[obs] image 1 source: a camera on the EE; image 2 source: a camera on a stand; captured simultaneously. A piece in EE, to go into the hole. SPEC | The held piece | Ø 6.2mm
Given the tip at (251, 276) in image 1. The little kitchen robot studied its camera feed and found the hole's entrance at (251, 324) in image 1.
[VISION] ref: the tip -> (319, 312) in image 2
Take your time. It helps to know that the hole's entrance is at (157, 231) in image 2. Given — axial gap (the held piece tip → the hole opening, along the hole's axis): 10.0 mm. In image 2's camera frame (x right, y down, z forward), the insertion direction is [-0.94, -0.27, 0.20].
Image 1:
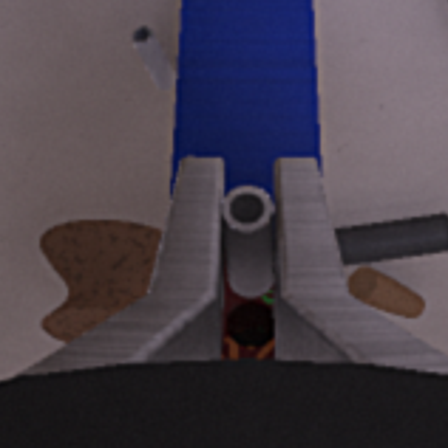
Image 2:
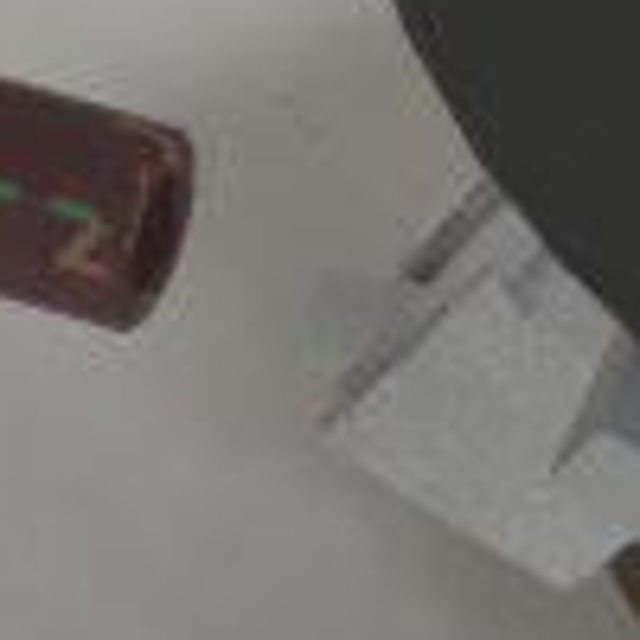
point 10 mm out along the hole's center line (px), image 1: (252, 299)
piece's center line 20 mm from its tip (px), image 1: (247, 215)
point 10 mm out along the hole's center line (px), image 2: (316, 278)
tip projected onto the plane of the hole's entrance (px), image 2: (161, 266)
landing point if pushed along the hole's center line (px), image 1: (250, 302)
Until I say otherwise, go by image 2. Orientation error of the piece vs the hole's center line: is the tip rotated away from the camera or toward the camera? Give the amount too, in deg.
0°
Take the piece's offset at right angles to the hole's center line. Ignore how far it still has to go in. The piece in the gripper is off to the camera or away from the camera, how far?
Away from the camera, 2.9 mm.
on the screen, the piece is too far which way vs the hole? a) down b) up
a
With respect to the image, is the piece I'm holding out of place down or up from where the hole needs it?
down
